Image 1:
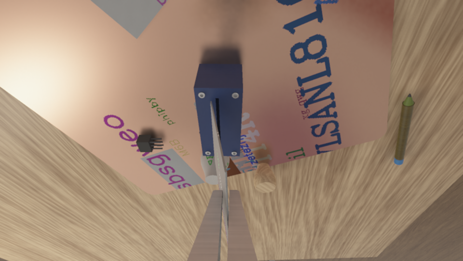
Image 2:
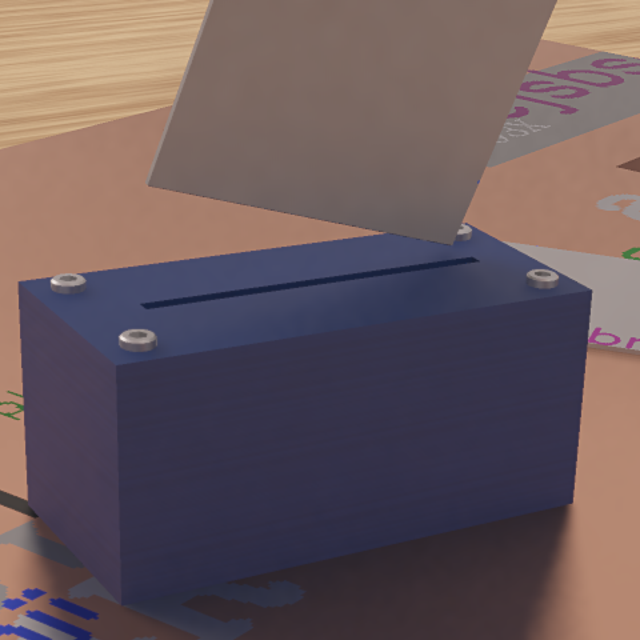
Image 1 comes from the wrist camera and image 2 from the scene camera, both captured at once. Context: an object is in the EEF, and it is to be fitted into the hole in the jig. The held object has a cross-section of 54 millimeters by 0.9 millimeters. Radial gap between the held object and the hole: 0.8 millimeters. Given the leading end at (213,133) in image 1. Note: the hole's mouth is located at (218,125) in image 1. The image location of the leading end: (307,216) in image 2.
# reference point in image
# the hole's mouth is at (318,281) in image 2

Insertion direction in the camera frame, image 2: [-0.06, 0.90, 0.43]
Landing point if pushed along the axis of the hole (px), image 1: (214,125)
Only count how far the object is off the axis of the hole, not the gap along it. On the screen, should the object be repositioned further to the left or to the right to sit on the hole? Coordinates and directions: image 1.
It should be repositioned further to the right.
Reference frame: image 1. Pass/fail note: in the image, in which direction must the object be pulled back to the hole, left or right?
Right
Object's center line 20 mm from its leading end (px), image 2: (356,91)
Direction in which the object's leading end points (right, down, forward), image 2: [-0.39, 0.84, 0.38]
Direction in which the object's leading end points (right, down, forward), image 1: [-0.16, -0.47, 0.87]
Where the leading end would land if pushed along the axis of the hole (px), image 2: (306,273)
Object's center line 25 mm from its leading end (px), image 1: (216,149)
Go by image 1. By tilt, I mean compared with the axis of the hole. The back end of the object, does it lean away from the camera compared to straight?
No
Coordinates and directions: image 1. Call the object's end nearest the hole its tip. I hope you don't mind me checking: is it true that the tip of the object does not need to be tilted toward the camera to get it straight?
No
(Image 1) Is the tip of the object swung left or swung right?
It's swung left.
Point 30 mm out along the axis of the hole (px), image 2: (323,79)
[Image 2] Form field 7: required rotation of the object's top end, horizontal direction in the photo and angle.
Left, 19°
